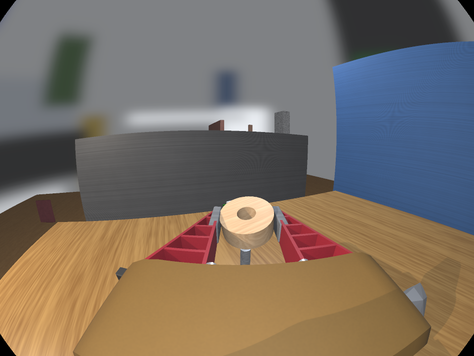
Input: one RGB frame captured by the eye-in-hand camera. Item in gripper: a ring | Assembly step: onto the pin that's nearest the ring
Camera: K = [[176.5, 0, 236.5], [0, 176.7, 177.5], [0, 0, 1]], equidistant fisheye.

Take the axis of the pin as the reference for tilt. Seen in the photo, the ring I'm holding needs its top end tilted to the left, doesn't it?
No
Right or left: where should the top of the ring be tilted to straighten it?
right
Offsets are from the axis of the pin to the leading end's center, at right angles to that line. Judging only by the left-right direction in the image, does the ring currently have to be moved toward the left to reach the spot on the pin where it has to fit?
Yes
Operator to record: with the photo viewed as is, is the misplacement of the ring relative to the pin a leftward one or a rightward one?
Rightward
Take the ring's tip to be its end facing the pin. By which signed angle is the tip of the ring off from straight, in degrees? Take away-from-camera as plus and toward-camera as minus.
+21°
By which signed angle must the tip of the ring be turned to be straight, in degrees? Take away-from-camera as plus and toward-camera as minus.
-21°
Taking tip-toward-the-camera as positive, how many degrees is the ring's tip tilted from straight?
-21 degrees
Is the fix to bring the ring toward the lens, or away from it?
Toward the lens, 3.6 mm.
